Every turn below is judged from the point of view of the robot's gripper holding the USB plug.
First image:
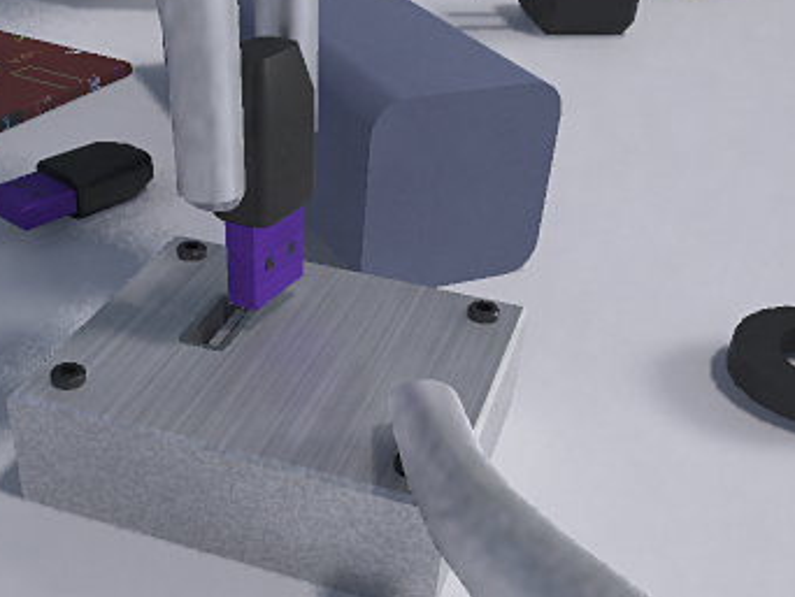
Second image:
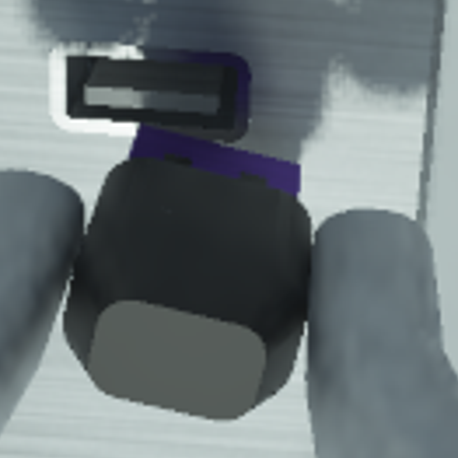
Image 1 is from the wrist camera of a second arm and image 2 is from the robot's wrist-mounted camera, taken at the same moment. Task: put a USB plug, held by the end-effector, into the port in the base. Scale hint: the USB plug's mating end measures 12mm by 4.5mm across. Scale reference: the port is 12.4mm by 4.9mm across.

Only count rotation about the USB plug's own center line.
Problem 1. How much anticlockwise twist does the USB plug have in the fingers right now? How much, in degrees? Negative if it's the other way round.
-8
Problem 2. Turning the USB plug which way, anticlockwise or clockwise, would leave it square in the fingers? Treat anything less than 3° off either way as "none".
anticlockwise
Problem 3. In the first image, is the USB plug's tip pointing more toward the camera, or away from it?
away
